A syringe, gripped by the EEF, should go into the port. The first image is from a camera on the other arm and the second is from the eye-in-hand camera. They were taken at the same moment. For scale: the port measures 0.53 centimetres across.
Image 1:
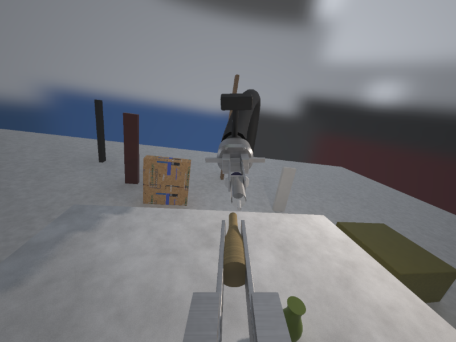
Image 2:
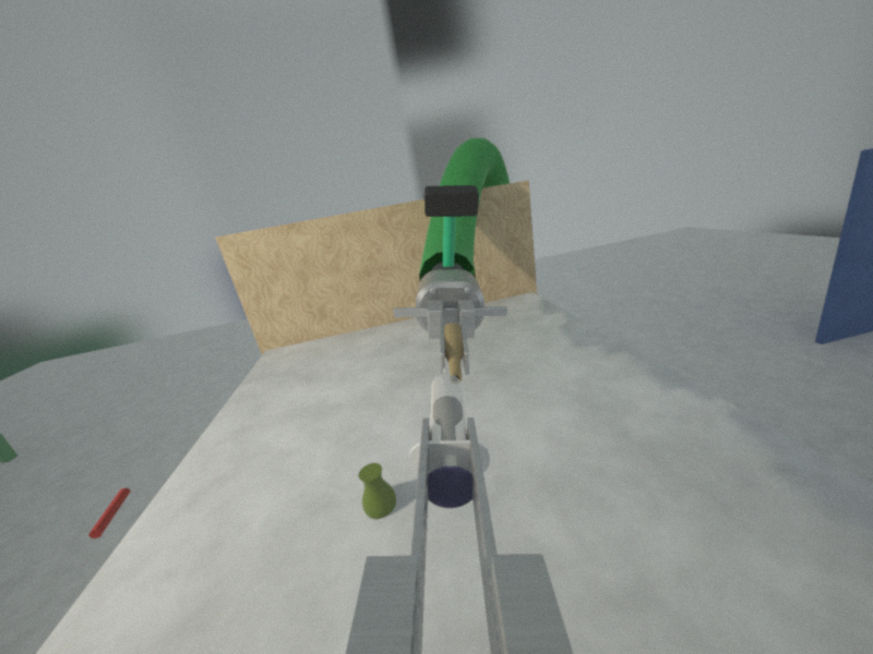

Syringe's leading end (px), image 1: [239, 209]
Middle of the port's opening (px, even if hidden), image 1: [232, 216]
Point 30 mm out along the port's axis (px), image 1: [232, 202]
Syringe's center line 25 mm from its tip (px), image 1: [238, 198]
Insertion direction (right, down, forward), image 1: [0.00, 0.29, -0.96]
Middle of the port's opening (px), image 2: [456, 378]
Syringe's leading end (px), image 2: [446, 369]
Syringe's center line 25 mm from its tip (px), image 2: [446, 391]
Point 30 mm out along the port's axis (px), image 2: [458, 405]
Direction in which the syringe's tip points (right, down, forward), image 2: [0.00, -0.38, 0.92]
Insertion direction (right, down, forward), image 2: [0.00, -0.38, 0.92]
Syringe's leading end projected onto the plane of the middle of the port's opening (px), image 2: [446, 369]
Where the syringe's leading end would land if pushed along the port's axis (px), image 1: [239, 209]
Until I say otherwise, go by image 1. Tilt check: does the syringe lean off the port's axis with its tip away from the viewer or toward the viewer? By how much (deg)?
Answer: 0 degrees
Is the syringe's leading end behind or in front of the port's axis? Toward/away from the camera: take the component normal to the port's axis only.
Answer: In front
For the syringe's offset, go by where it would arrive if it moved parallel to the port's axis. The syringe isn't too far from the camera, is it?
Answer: No, it isn't.
